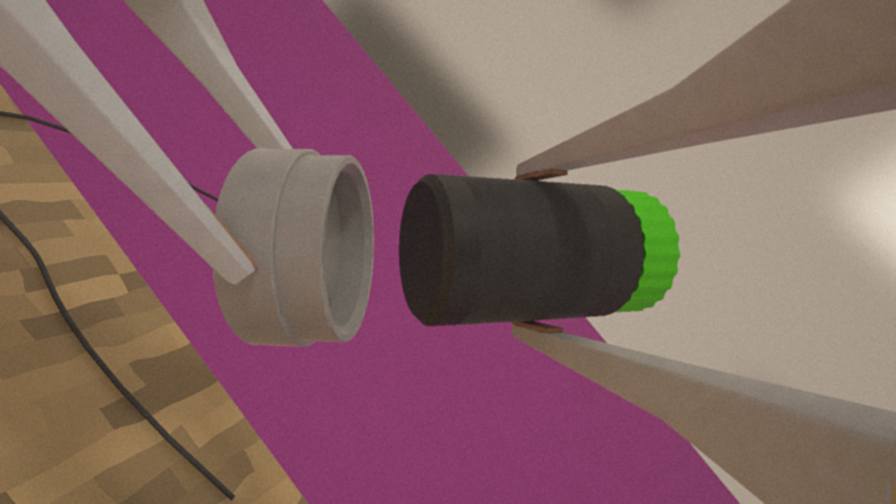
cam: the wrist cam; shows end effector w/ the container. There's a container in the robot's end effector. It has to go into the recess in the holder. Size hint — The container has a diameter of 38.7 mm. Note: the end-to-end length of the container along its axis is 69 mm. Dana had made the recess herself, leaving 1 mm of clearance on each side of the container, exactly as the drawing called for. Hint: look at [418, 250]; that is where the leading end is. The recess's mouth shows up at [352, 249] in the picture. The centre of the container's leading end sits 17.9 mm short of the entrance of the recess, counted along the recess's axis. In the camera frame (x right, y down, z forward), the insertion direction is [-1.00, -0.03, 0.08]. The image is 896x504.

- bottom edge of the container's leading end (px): [417, 318]
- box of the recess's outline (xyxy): [327, 171, 371, 326]
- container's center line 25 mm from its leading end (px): [505, 250]
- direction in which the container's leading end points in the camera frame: [-0.93, 0.00, -0.38]
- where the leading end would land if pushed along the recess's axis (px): [349, 248]
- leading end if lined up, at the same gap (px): [419, 250]
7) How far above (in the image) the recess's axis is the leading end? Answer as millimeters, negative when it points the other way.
0.2
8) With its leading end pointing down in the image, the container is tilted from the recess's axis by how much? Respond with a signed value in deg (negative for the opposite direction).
1
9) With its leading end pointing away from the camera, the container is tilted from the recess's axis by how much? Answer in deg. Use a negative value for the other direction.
-27
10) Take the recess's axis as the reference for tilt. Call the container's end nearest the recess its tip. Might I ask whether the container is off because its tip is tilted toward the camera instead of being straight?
Yes
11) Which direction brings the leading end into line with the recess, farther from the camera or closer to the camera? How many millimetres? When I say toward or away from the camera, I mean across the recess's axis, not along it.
3.4 mm farther
